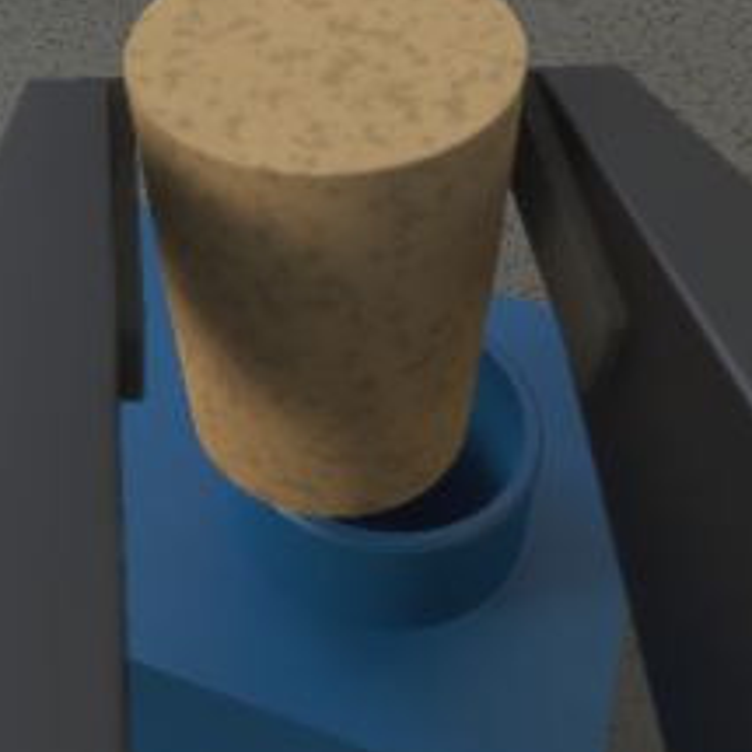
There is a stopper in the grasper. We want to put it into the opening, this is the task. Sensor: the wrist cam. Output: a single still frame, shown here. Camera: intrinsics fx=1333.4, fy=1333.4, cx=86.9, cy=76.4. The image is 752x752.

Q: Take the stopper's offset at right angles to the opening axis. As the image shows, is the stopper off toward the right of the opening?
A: No
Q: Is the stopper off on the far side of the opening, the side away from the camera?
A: No
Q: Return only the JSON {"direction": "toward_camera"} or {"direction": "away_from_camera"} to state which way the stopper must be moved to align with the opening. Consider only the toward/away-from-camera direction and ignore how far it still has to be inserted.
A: {"direction": "away_from_camera"}
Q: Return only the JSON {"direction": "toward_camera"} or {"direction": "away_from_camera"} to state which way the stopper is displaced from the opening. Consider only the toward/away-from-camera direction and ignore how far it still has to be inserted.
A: {"direction": "toward_camera"}
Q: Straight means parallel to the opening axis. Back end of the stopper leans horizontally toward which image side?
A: Left
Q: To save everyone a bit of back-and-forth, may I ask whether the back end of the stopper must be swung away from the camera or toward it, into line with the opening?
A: Toward
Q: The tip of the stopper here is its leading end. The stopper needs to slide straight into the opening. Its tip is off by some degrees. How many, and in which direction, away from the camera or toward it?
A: 2 degrees, toward the camera.
